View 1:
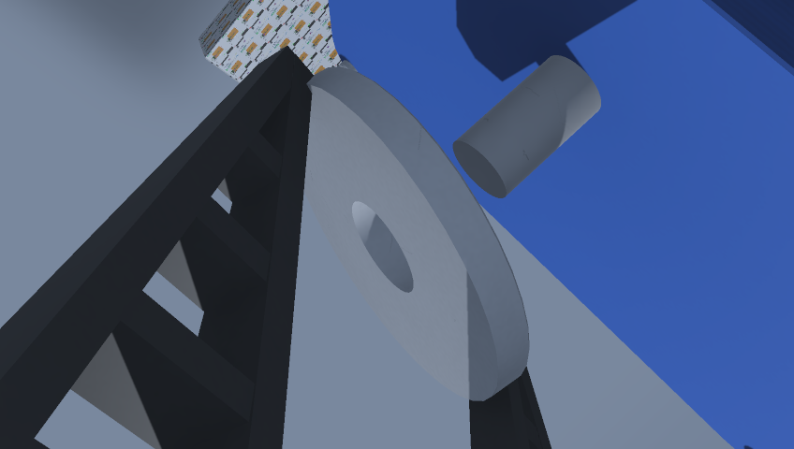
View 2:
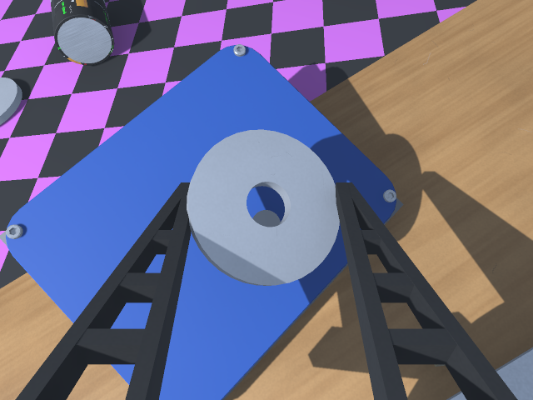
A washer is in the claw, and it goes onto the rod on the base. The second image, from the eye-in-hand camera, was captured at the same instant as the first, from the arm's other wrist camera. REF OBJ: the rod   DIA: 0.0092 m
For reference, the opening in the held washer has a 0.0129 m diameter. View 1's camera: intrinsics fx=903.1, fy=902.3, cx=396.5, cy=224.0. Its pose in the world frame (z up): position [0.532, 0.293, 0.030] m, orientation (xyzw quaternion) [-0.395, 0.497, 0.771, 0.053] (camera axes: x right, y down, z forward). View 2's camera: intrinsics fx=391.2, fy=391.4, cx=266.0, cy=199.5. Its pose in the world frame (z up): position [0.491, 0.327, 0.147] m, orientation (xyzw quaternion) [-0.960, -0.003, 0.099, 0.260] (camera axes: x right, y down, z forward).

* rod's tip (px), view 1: (479, 169)
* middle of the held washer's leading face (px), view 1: (412, 228)
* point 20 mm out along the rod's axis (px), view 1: (358, 278)
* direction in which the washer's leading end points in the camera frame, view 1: [0.81, -0.50, 0.31]
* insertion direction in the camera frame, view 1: [0.72, -0.65, 0.22]
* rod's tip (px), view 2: (266, 224)
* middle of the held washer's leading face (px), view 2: (263, 207)
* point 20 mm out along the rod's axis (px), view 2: (274, 211)
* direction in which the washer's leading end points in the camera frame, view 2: [-0.30, 0.23, 0.93]
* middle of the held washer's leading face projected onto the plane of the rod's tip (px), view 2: (260, 214)
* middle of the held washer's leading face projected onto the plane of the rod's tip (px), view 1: (471, 175)
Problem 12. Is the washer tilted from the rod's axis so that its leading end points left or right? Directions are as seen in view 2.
left
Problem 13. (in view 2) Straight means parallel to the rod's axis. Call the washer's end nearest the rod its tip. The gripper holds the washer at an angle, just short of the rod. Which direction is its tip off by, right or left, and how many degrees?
Left, 11.1 degrees
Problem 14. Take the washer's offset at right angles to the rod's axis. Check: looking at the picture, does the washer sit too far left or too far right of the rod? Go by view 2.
Too far left
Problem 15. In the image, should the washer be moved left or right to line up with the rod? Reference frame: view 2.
Right
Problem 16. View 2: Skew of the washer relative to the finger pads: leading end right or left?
left
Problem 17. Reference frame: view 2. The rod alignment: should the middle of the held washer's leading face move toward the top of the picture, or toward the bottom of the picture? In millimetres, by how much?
3.1 mm down
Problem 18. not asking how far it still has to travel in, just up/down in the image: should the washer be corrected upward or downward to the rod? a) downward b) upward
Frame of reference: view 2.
a
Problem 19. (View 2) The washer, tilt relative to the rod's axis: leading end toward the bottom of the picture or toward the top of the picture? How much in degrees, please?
0.6 degrees down
